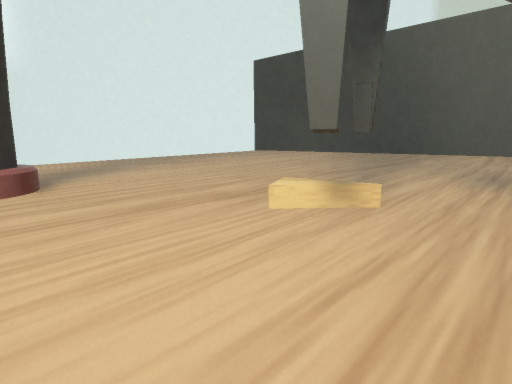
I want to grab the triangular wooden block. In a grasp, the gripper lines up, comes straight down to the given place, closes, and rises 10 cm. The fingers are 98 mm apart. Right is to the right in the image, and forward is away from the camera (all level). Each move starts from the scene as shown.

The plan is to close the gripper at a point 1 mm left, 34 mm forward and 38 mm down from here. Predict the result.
A finger hits the triangular wooden block on the way in.

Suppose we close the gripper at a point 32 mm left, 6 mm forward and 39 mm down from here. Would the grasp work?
Yes.

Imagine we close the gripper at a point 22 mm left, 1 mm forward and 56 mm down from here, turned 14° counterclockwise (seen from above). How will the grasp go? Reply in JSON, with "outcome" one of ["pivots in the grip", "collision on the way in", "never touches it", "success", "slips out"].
{"outcome": "collision on the way in"}

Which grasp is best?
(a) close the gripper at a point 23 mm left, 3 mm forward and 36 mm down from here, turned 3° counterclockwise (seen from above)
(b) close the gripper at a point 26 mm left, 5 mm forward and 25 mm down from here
(a)

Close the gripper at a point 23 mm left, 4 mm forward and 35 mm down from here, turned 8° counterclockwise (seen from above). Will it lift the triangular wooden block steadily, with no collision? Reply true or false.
true

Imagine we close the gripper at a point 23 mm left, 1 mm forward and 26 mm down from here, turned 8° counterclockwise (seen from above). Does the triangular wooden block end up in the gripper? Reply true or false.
false

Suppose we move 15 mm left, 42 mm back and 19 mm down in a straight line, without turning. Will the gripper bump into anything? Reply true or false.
false

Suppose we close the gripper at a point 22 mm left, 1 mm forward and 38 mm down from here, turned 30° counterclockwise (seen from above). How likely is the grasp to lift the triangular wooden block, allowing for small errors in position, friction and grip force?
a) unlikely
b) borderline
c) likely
c
